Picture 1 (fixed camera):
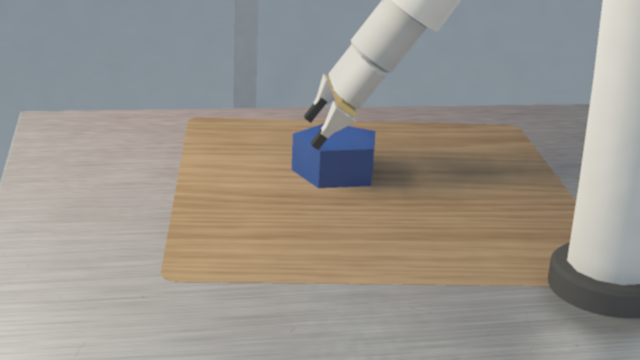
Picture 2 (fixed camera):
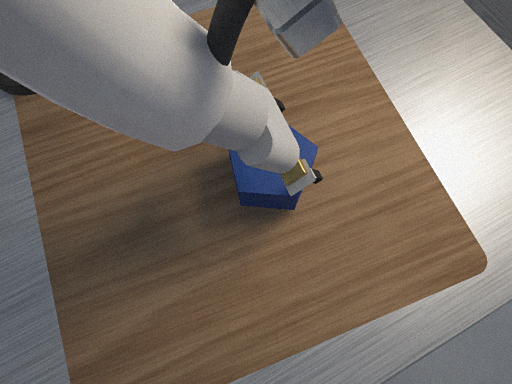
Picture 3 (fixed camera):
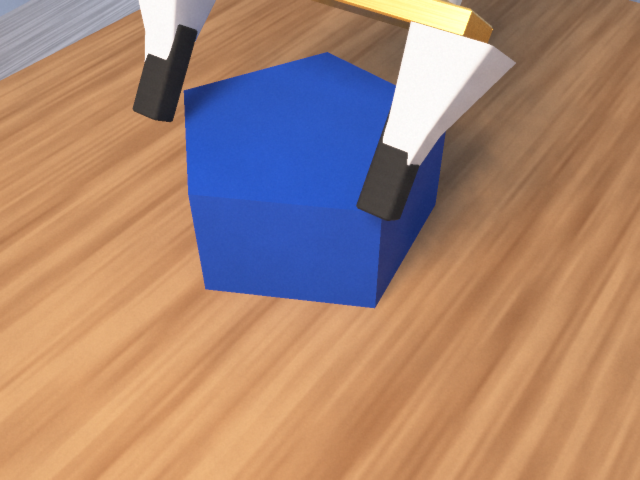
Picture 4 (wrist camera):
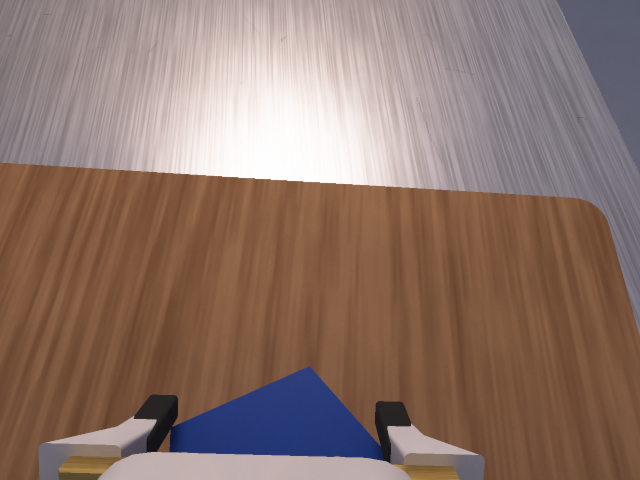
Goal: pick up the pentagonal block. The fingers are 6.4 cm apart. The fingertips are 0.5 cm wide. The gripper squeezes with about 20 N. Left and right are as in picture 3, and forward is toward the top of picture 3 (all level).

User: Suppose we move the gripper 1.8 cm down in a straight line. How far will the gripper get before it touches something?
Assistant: About 0.6 cm
